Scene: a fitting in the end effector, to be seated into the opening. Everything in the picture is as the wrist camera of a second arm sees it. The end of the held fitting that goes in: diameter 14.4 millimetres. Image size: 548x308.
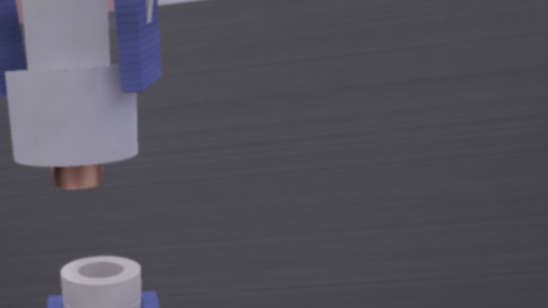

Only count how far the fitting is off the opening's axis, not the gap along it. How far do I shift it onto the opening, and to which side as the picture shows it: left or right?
5.4 mm to the right
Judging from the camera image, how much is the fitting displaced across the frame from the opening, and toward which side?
5.4 mm toward the left
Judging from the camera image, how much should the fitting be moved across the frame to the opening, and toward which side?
5.4 mm toward the right
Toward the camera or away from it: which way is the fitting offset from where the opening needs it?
Toward
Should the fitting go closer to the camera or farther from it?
Farther
